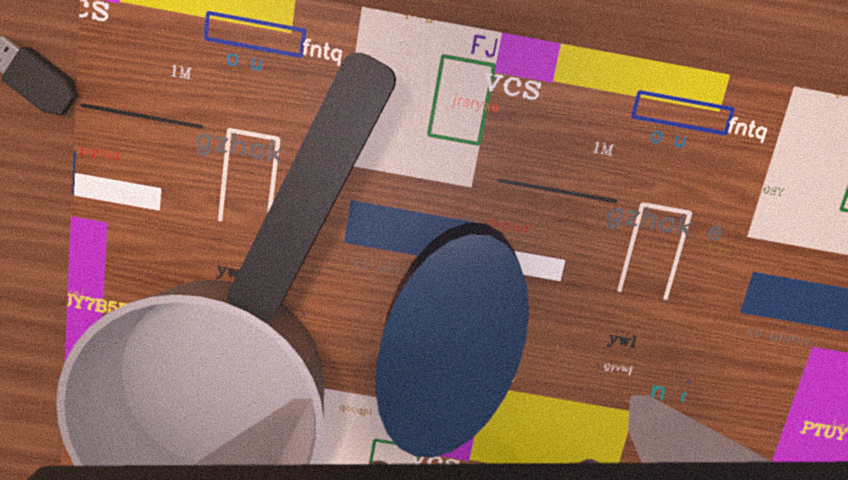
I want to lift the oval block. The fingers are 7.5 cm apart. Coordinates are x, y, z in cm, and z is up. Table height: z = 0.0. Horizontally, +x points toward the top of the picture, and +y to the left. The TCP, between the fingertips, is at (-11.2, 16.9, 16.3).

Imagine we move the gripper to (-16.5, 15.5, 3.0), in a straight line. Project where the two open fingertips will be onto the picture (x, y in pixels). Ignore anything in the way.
(402, 372) and (567, 370)

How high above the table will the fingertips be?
3.0 cm

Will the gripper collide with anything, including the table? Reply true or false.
false

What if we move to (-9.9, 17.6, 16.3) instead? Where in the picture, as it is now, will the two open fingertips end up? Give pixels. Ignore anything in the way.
(280, 367) and (601, 364)

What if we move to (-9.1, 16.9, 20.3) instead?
(266, 419) and (704, 416)

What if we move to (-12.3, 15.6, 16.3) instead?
(367, 457) and (679, 455)

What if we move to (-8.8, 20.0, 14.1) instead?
(209, 291) and (492, 287)

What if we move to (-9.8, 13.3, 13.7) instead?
(462, 322) and (740, 319)

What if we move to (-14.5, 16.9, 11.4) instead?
(345, 429) and (578, 428)

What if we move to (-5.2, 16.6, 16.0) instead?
(318, 164) and (661, 158)
